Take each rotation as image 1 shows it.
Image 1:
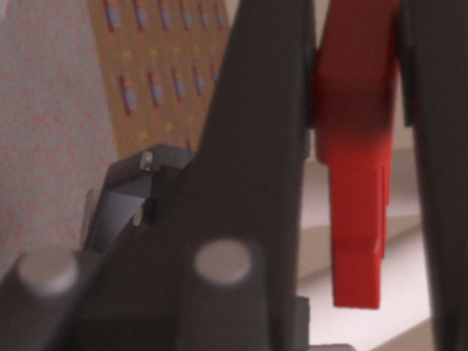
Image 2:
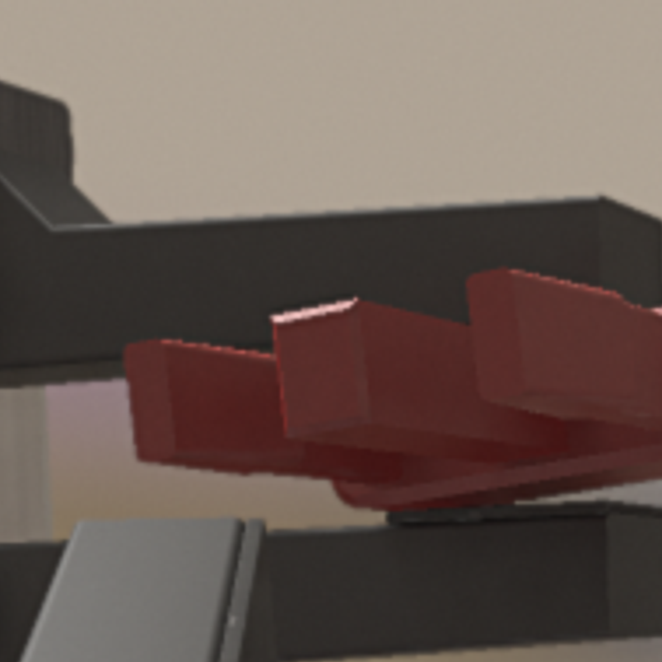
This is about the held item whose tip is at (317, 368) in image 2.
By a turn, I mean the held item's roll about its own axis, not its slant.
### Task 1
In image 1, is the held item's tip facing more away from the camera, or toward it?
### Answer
Away

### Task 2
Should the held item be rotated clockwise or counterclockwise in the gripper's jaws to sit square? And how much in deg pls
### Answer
6° counterclockwise
